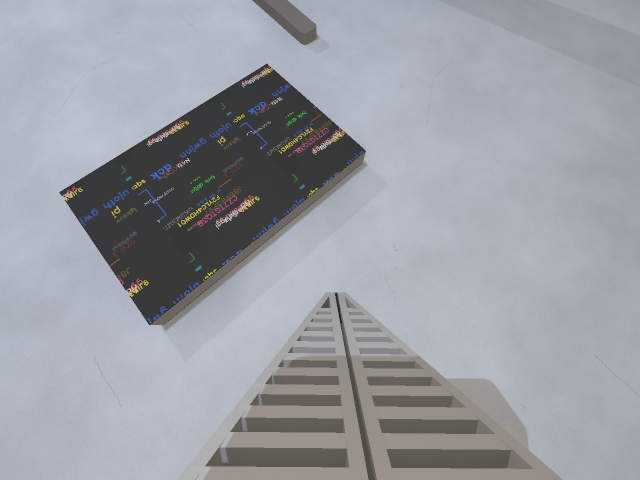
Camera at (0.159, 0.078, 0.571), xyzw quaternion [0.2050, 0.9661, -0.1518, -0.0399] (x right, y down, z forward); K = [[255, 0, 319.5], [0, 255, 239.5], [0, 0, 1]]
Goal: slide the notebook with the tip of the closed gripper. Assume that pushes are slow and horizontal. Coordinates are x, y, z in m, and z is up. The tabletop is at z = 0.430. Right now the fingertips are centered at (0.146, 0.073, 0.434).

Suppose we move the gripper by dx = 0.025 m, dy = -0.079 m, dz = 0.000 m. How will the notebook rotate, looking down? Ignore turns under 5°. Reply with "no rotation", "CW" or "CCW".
no rotation

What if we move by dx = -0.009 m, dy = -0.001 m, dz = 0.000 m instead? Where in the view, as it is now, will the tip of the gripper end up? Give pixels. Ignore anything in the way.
(349, 294)

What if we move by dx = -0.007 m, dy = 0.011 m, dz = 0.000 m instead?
(356, 318)

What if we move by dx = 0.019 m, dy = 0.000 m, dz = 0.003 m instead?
(301, 319)

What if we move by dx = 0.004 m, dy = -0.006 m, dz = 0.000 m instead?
(324, 297)
